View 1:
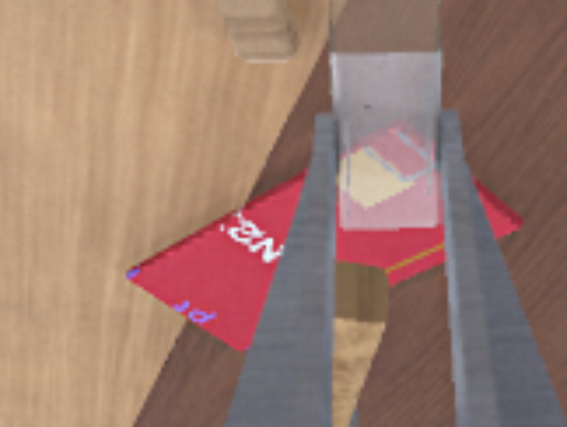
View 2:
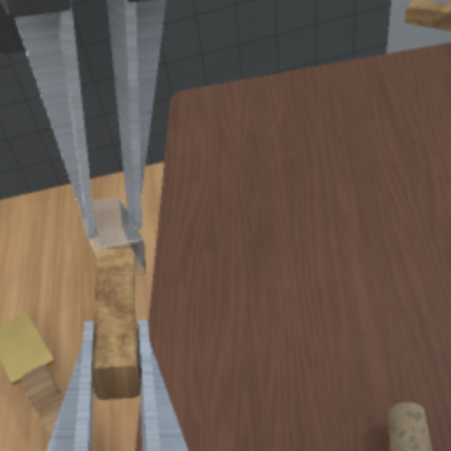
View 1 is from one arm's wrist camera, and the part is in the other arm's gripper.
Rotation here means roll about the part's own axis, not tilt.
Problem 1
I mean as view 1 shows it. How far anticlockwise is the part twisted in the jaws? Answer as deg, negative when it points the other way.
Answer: -5
